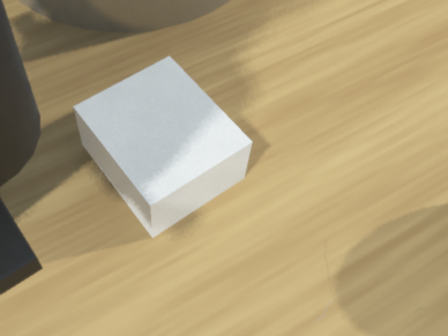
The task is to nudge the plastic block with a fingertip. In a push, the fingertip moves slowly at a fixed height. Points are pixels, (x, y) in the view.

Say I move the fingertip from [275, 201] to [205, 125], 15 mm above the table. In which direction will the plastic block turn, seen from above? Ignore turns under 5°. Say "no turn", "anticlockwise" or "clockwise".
anticlockwise
